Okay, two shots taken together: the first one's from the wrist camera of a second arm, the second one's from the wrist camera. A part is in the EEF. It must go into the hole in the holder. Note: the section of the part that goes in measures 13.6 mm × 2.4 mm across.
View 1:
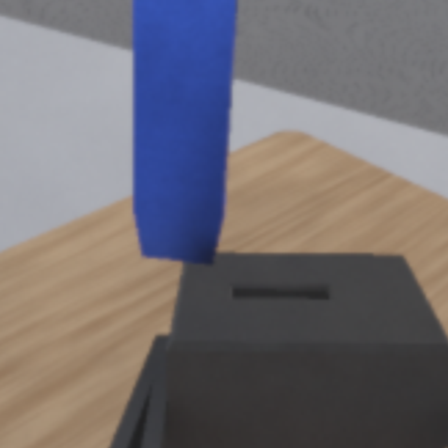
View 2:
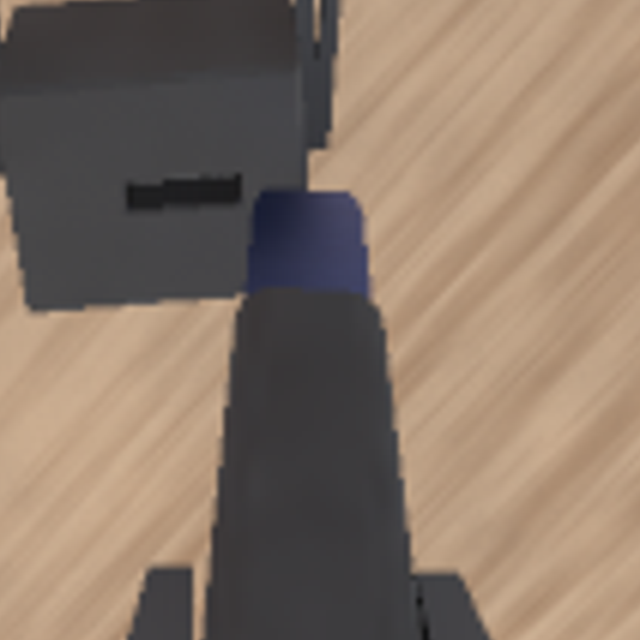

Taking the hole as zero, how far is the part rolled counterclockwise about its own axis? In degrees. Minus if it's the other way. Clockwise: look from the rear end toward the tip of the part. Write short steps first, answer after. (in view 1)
Across its tip, its midline runs from (142, 255) to (213, 263)
Matched to the hole, that would run from (141, 257) to (214, 261)
So it's rolled about 7° clockwise
Answer: -7

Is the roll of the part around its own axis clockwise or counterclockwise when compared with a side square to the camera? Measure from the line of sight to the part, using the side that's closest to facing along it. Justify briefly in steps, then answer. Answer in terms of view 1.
Across its tip, its midline runs from (142, 255) to (213, 263)
Square to the camera, that would run from (141, 258) to (214, 260)
So it's rolled about 11° clockwise
Answer: Clockwise

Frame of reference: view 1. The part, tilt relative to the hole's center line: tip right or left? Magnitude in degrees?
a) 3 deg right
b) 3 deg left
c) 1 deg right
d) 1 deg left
b

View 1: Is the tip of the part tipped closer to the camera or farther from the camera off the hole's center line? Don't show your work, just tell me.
Farther
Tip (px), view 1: (178, 259)
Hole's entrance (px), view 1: (280, 291)
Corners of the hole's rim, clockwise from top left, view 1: (232, 285), (327, 286), (329, 297), (232, 296)
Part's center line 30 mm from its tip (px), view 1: (183, 71)
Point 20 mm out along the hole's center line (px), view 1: (284, 170)
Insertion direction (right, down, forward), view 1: [-0.01, 0.96, 0.29]
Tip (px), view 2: (307, 194)
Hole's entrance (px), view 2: (184, 194)
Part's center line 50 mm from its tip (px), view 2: (308, 355)
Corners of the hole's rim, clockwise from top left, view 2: (125, 185), (240, 176), (242, 203), (128, 212)
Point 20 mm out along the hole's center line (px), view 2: (183, 267)
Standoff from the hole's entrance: 6.0 mm
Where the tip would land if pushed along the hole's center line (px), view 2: (304, 174)
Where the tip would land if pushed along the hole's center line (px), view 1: (178, 294)

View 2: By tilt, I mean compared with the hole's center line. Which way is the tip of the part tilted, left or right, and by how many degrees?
Right, 3 degrees

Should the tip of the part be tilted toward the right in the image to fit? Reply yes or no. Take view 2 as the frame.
no
